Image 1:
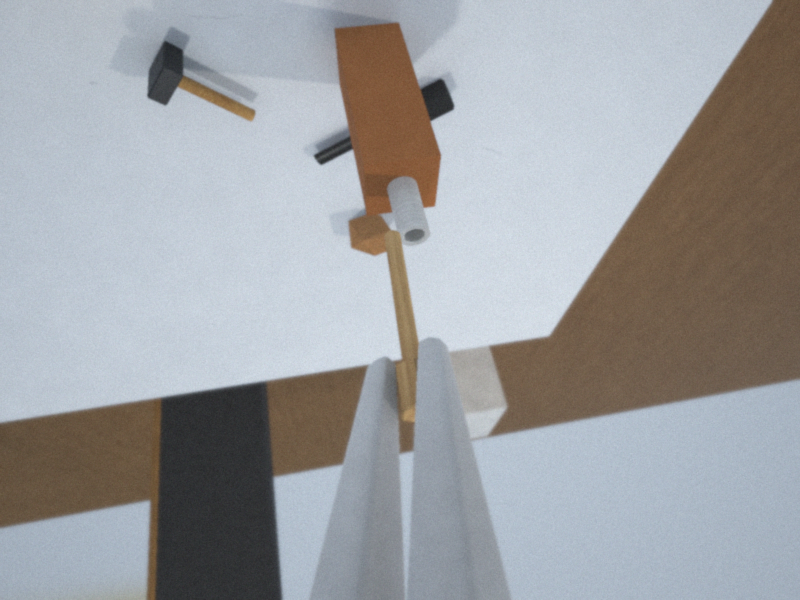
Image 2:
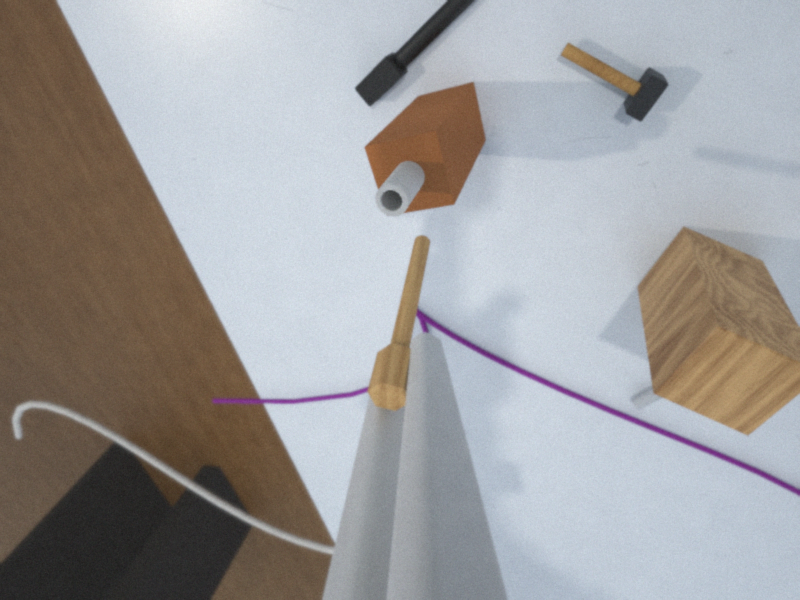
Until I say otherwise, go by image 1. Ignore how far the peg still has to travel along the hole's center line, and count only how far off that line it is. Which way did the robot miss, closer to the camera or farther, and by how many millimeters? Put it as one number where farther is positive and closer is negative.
-12.7 mm
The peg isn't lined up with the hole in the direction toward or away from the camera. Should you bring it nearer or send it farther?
Farther
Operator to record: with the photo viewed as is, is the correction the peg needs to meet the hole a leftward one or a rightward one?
Rightward
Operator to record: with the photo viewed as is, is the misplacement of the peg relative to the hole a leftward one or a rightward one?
Leftward
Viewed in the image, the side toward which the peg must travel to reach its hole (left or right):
Right
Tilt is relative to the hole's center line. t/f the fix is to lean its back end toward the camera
false
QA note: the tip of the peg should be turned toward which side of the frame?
Left
